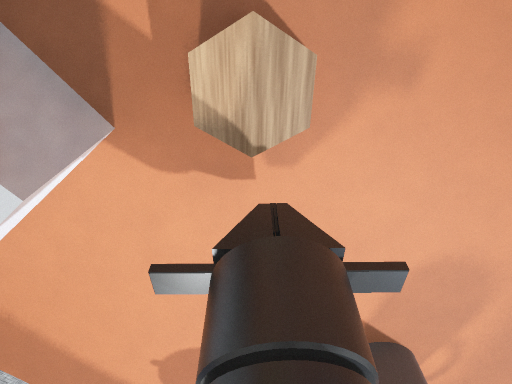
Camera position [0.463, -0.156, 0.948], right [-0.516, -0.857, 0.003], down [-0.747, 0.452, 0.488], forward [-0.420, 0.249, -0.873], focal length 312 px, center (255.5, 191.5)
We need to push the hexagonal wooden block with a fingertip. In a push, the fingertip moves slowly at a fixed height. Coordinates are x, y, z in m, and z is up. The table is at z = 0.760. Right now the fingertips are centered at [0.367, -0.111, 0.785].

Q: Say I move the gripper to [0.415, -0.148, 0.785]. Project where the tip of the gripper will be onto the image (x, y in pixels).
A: [288, 114]

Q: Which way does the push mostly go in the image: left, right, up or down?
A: up

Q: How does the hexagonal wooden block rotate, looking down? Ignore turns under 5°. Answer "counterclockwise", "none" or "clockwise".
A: counterclockwise

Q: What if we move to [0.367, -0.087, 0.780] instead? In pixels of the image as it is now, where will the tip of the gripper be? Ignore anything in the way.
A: [240, 223]

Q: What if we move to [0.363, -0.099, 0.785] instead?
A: [259, 224]

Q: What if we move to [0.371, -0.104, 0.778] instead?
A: [258, 206]
